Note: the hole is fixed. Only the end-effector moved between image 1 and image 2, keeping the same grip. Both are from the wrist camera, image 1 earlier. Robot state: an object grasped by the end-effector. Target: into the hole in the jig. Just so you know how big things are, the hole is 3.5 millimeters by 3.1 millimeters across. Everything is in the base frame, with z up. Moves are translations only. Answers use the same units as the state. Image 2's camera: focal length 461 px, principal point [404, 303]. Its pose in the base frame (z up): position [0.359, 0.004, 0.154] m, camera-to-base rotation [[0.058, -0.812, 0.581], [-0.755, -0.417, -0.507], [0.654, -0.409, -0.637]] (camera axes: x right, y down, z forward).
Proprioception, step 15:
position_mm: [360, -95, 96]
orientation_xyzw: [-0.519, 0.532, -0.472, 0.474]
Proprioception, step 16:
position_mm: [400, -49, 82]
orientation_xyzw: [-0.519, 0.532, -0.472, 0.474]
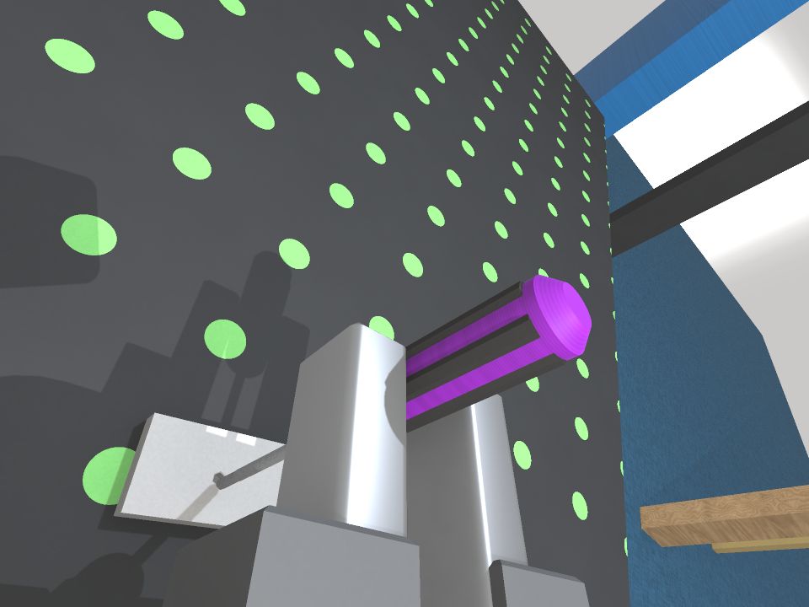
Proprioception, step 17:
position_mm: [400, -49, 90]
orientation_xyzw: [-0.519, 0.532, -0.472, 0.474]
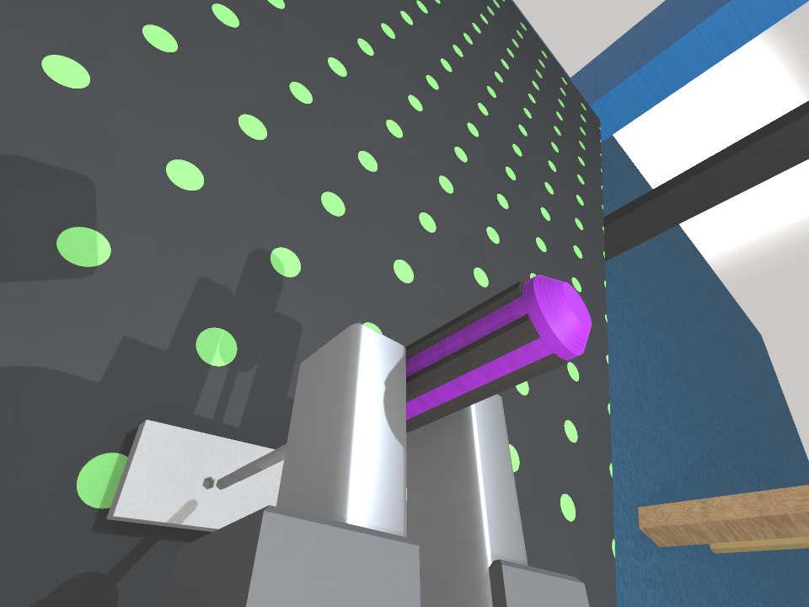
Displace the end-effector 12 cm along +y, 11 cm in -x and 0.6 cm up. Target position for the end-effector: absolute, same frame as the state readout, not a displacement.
[290, 71, 96]
